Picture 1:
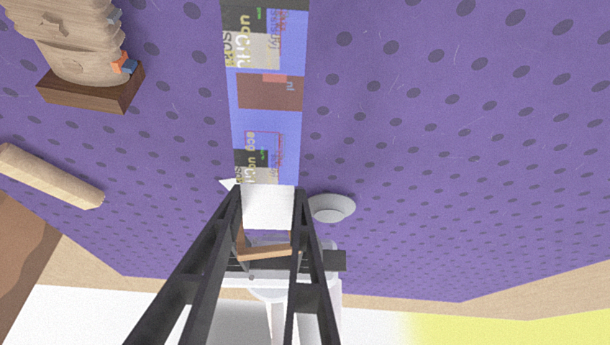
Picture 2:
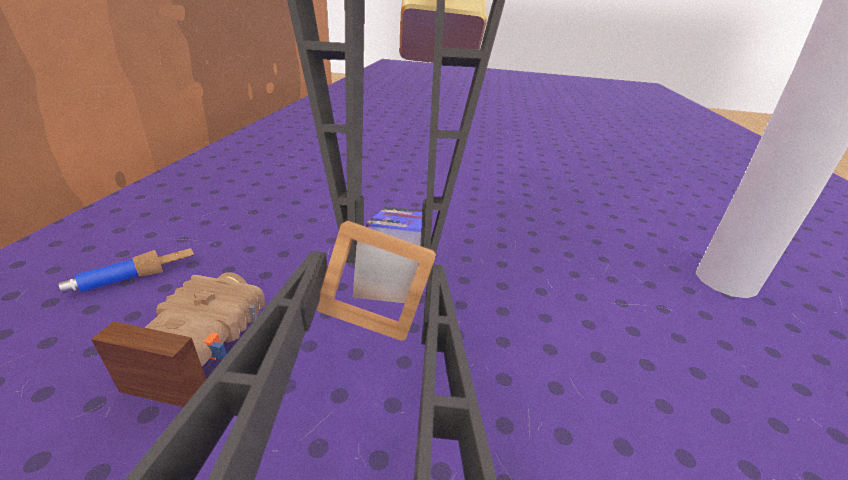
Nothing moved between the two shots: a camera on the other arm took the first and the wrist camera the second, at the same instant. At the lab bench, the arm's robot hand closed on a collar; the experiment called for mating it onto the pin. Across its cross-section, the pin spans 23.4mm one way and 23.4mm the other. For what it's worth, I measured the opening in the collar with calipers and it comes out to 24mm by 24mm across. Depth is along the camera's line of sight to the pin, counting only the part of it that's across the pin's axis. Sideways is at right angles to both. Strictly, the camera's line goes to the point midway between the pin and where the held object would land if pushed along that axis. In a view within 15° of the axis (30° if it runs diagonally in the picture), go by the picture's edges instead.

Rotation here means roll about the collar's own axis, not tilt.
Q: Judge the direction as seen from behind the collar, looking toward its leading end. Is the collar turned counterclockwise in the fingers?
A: no

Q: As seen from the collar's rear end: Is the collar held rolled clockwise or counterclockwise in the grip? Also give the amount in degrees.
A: clockwise, 13°

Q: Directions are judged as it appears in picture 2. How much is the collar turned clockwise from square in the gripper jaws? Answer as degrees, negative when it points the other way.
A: +13

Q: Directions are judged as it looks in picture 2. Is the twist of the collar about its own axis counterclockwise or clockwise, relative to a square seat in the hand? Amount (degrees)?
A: clockwise, 13°
